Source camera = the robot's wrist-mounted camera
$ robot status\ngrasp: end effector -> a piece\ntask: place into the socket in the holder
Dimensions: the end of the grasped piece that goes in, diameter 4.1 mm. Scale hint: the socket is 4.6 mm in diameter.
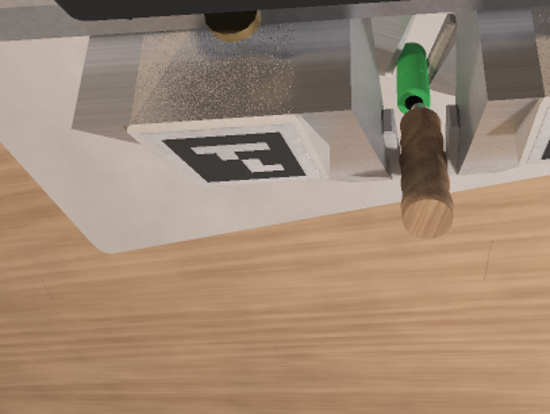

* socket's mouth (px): [413, 103]
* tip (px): [419, 110]
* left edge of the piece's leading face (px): [410, 110]
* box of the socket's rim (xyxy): [404, 95, 423, 111]
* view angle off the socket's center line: 34 degrees
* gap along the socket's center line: 0.0026 m
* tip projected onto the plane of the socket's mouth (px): [419, 104]
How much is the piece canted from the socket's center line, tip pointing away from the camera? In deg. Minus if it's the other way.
8
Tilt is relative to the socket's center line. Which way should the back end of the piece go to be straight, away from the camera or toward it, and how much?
Away from the camera, 8 degrees.
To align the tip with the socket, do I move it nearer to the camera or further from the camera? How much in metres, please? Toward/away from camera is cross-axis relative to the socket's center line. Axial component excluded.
nearer, 0.0002 m
